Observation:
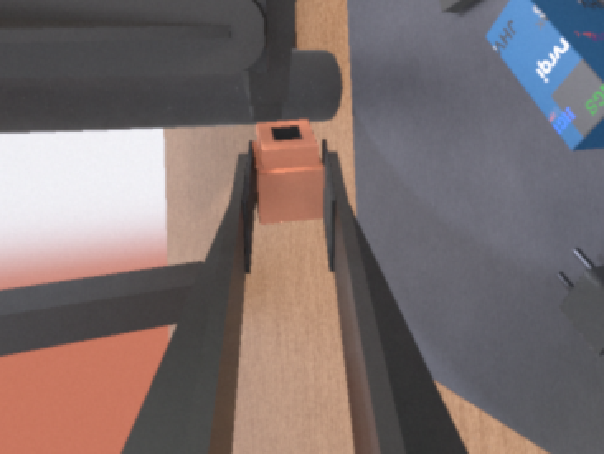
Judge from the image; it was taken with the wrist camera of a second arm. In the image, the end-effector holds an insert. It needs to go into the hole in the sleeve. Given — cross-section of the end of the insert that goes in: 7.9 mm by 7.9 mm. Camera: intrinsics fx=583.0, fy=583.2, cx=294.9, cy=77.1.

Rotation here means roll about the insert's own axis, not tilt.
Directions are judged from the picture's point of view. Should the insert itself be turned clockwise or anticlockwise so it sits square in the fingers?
Clockwise
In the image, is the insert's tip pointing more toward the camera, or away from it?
Away
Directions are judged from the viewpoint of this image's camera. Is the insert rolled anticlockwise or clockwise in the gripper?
Anticlockwise
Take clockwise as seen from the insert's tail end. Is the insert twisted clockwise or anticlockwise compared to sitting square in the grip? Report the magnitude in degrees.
Anticlockwise, 22.0°
